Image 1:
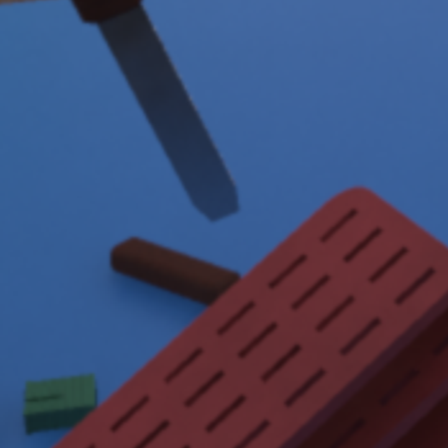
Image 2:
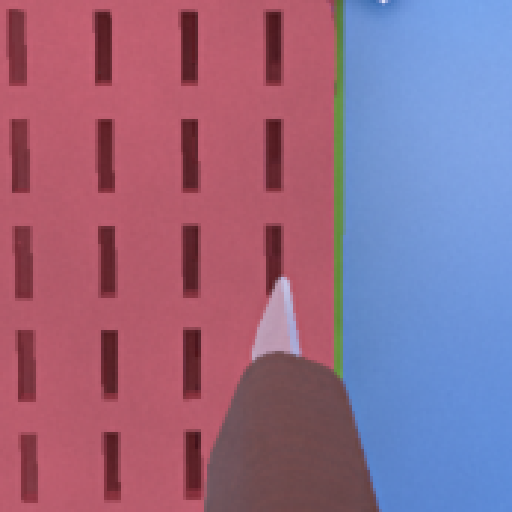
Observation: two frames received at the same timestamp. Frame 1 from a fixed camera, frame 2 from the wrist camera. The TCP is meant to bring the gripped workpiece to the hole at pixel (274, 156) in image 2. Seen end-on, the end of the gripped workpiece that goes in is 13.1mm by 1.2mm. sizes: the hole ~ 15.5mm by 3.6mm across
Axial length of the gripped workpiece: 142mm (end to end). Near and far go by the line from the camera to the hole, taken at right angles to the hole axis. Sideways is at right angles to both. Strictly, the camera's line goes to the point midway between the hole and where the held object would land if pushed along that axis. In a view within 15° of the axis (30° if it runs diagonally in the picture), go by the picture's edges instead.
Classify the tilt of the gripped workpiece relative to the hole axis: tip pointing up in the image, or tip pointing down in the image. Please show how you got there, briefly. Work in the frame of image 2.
Tip at (269, 306)
50 mm back along its center line: (274, 380)
If it were straight, that would be at (252, 436)
The difference has a component of 53.2 px up in the image
At about 7.21 px/mm, that's 53.2 / 7.21 = 7.4 mm
Its rear end leans asin(7.4 / 50) = 9° that way, so its tip points down in the image
Answer: down
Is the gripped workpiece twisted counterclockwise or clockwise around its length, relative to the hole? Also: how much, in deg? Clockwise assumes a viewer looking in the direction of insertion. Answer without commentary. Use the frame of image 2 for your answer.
22° clockwise
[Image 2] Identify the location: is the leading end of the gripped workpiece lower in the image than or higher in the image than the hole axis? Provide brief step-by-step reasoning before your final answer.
Tip at (269, 306), hole at (274, 156)
Gap along the axis ≈ 64.5 mm
Pushed straight in, it lands at (283, 200)
Its miss has a component of 44.7 px down in the image
Scale that way ≈ 4.71 px/mm
Offset = 44.7 / 4.71 = 9.5 mm
Answer: lower
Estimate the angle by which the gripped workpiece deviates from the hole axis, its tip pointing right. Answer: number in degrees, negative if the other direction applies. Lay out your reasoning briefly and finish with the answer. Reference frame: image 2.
Tip at (269, 306)
50 mm back along its center line: (274, 380)
If it were straight, that would be at (252, 436)
The difference has a component of 23.5 px right
At about 7.62 px/mm, that's 23.5 / 7.62 = 3.1 mm
Its rear end leans asin(3.1 / 50) = 4° that way, so its tip points left
Answer: -4
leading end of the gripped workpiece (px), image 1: (225, 216)
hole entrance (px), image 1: (360, 336)
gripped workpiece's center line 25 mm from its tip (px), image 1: (190, 149)
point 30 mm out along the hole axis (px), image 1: (309, 271)
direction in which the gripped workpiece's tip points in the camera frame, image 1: [0.35, 0.78, 0.52]
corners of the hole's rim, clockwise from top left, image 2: (265, 119), (282, 119), (282, 192), (265, 192)
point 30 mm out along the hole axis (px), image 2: (267, 195)
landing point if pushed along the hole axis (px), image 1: (339, 360)
